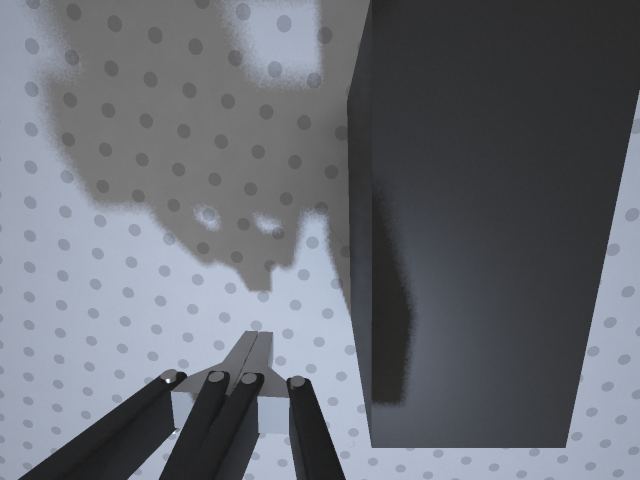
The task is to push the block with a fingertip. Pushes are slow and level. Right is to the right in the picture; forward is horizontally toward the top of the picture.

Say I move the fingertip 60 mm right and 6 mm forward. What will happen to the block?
It slides, and turns counterclockwise by about 35° (seen from above).

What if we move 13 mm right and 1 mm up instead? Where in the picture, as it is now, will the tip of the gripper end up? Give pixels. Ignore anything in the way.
[289, 346]
